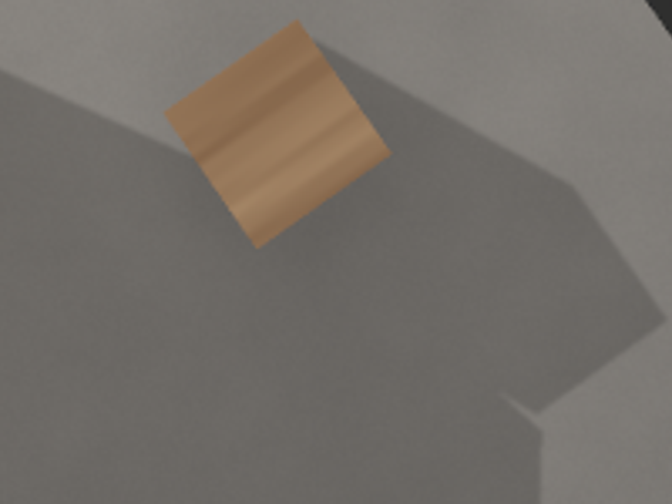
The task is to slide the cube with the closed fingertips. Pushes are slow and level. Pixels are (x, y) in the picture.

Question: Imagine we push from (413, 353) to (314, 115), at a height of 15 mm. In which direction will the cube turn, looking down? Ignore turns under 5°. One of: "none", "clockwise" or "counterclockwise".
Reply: counterclockwise
